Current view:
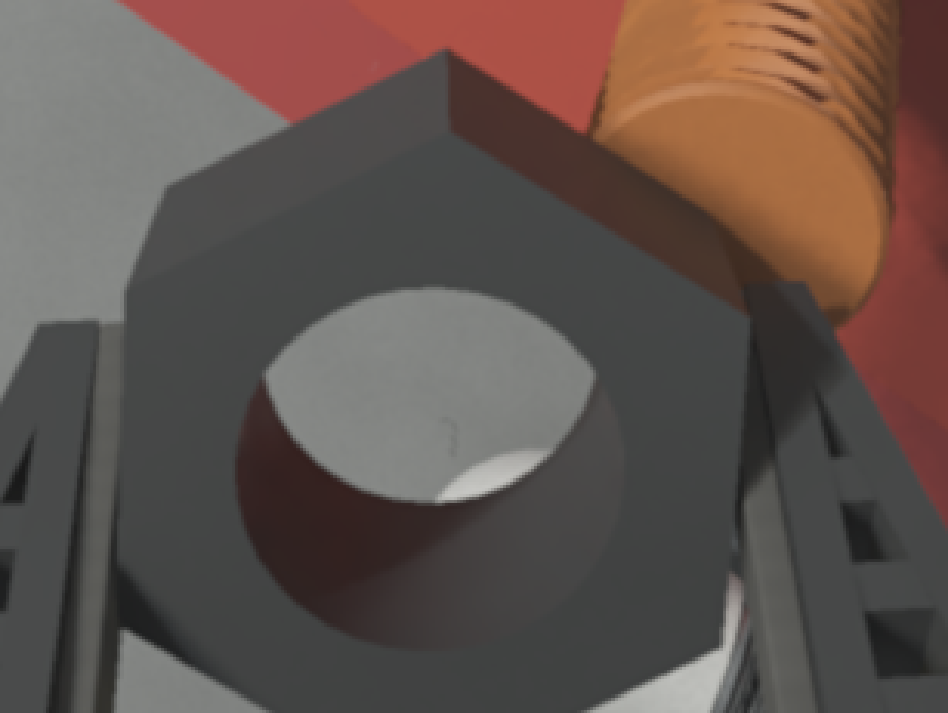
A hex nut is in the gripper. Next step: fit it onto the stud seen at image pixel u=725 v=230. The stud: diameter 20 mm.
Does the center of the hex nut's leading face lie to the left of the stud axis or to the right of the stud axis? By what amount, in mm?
15 mm left
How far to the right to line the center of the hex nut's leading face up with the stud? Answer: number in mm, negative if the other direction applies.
15
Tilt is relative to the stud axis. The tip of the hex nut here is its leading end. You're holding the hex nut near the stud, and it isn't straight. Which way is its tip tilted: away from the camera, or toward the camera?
away
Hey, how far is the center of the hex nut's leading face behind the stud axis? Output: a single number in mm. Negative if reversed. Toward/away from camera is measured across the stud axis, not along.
10
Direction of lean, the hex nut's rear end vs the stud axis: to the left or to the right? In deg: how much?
10 deg right
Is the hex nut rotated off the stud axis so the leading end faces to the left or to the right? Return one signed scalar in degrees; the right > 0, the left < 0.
-10
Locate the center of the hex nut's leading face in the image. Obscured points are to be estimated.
[430, 345]
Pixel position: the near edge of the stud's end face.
[767, 102]
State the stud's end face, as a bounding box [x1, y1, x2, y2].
[575, 94, 879, 359]
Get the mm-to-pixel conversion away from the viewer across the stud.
14.5
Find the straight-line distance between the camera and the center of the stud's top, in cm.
12.5 cm
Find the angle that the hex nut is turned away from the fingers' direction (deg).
30
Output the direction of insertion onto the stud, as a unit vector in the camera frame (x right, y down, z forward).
[0.20, -0.37, 0.91]
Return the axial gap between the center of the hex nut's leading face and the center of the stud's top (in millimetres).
5
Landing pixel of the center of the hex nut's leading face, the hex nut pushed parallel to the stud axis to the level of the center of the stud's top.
[449, 296]
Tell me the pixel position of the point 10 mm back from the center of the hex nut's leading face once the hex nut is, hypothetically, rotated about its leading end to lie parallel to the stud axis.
[389, 446]
